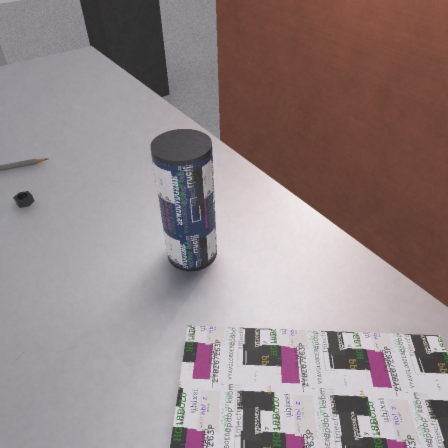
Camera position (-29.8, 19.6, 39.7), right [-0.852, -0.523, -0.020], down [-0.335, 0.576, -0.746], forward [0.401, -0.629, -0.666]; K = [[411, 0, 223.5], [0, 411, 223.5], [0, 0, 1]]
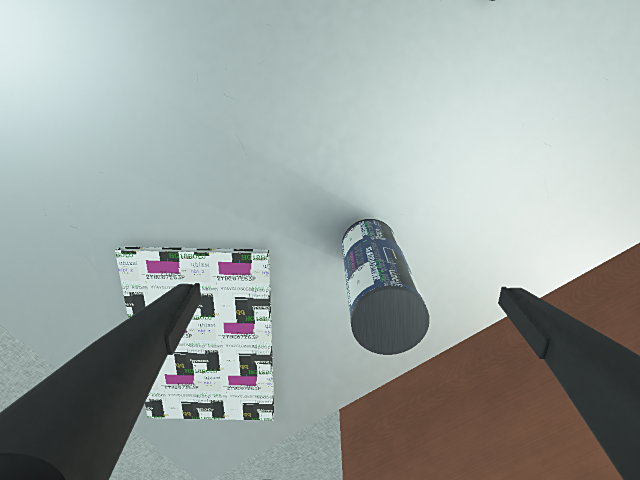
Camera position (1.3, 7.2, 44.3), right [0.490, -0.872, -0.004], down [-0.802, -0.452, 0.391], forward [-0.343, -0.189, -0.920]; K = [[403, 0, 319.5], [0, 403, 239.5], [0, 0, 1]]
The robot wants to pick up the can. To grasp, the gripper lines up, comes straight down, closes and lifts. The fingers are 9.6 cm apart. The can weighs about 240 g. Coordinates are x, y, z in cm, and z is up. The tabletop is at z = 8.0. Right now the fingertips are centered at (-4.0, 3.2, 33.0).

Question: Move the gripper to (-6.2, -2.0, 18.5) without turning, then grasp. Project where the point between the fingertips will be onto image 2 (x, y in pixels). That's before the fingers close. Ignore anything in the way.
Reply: (384, 241)

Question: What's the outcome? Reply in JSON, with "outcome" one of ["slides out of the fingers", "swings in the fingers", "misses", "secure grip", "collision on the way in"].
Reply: {"outcome": "misses"}

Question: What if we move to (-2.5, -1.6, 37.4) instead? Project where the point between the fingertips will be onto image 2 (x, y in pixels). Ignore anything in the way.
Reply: (574, 429)

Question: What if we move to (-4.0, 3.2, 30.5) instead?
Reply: (344, 258)

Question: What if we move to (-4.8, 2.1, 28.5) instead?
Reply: (354, 263)

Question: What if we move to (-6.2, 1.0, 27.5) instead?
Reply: (358, 288)
